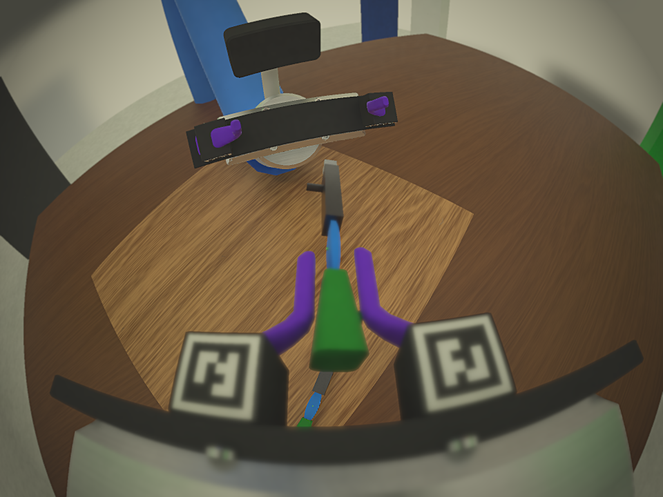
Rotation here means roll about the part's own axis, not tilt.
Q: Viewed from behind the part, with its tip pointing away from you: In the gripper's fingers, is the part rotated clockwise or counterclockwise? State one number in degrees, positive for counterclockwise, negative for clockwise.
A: -14
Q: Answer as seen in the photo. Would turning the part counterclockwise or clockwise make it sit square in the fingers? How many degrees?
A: 14 deg counterclockwise
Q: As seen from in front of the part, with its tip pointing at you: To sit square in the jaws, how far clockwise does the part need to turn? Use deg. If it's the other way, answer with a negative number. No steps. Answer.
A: 14
